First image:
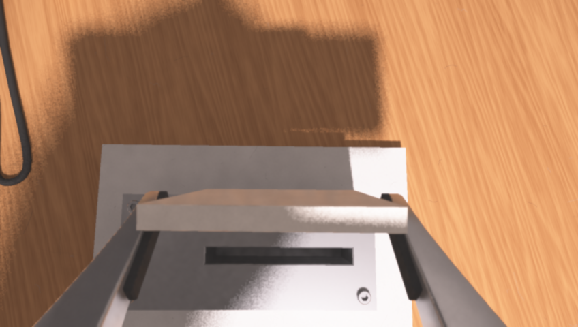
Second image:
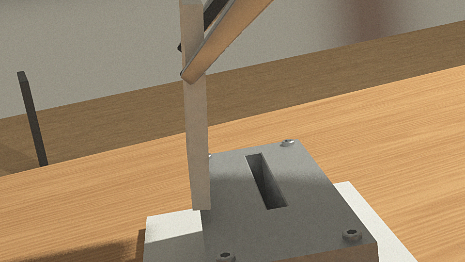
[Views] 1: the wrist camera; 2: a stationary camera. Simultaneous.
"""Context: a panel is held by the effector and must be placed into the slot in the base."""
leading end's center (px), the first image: [280, 196]
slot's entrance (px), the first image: [279, 255]
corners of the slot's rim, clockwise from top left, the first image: [205, 247], [352, 247], [352, 264], [204, 263]
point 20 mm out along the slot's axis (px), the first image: [279, 262]
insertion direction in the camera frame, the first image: [-0.02, 0.13, 0.99]
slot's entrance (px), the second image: [263, 177]
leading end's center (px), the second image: [197, 175]
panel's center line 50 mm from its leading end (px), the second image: [191, 43]
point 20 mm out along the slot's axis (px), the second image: [256, 126]
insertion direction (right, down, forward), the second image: [0.14, 0.95, 0.27]
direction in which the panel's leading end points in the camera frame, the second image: [0.02, 0.95, 0.31]
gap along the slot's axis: 5.0 mm
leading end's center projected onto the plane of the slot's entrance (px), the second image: [199, 187]
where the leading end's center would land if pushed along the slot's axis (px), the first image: [280, 197]

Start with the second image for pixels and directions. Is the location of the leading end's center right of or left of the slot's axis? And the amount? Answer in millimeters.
left, 24.7 mm

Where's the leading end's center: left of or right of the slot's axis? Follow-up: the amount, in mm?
left, 24.7 mm

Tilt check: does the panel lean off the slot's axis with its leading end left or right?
left

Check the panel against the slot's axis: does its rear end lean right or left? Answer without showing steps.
right

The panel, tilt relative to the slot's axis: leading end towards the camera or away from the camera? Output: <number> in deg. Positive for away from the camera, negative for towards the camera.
3

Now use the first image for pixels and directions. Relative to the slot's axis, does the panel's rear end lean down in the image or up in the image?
down

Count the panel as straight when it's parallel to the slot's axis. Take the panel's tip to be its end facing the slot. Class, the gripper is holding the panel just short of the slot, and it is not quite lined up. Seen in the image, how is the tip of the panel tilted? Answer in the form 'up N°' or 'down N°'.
up 7°
